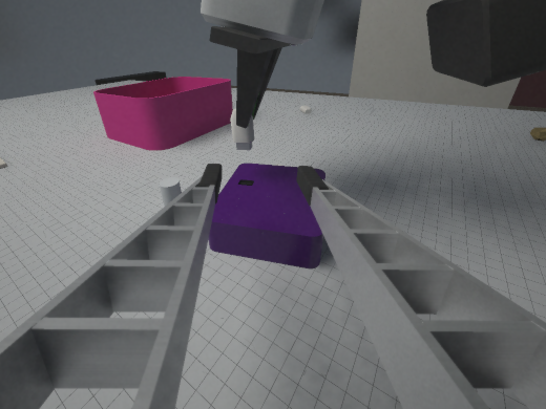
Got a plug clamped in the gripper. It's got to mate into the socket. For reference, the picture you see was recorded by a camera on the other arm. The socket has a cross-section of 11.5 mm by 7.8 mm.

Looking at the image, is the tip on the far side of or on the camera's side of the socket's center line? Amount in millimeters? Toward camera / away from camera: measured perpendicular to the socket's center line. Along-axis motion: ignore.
Far side, 8.6 mm
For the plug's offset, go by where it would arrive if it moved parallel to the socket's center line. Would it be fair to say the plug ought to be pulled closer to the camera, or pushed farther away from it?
pulled
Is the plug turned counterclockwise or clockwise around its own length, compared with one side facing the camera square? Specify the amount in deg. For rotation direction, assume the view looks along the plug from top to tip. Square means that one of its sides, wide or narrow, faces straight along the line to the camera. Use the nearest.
Unclear from this view: somewhere between 31 degrees clockwise and 4 degrees counterclockwise. A closer look or another angle would help.
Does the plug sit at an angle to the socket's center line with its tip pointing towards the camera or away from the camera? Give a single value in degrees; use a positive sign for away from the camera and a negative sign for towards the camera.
0
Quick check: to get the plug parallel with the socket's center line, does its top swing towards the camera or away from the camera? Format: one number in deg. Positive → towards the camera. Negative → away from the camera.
0
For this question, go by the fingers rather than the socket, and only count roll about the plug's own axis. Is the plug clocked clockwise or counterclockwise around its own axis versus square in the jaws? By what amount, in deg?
Unclear from this view: somewhere between 17 degrees clockwise and 18 degrees counterclockwise. I'd look again from closer, or from another side.
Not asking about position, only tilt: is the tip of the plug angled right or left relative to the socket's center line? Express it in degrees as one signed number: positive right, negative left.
2
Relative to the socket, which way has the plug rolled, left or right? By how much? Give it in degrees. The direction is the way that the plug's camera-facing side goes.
Can't tell exactly from this view: probably between 6 degrees left and 29 degrees right. A closer look or another angle would help.
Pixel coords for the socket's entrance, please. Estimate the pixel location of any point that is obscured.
(246, 182)
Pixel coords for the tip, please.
(244, 148)
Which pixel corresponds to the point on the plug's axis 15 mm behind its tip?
(242, 129)
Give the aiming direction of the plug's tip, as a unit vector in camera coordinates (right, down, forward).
[0.09, 0.88, 0.46]
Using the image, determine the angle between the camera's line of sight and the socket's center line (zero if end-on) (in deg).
60 degrees
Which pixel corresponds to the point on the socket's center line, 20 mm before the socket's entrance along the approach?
(244, 158)
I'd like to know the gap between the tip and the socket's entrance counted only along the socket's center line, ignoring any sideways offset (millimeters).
24.7 mm
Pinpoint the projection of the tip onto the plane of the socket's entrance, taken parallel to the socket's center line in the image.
(246, 177)
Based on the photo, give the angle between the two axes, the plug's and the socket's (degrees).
2 degrees
